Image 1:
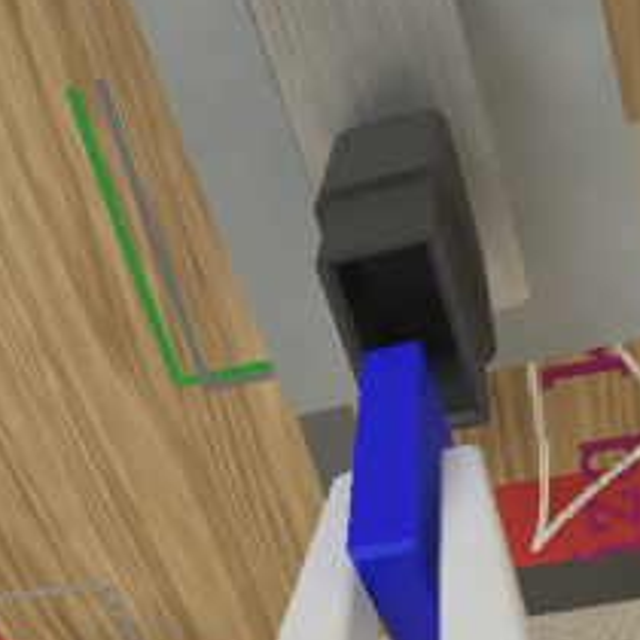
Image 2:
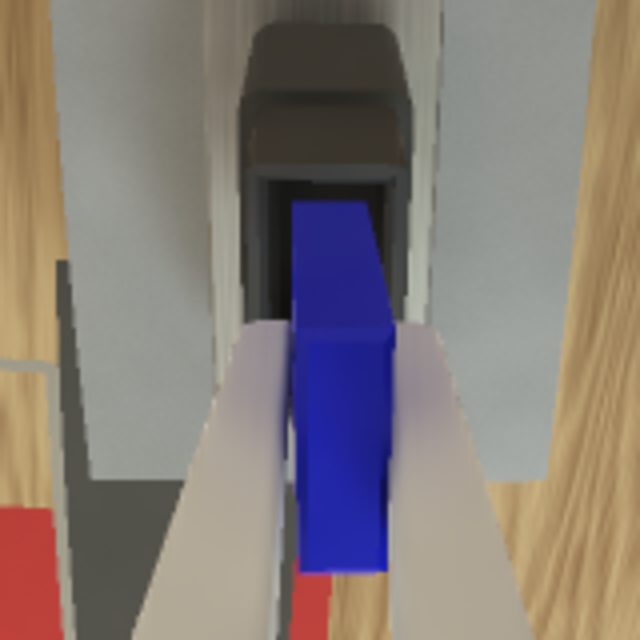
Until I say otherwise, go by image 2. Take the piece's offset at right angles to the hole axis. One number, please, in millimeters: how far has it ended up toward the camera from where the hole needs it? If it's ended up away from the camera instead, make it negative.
+4 mm
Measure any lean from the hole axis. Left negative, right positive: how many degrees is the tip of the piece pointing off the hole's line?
-2°
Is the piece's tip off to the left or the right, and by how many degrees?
The left, 2°
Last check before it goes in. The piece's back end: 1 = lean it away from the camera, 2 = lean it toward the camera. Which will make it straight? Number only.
1
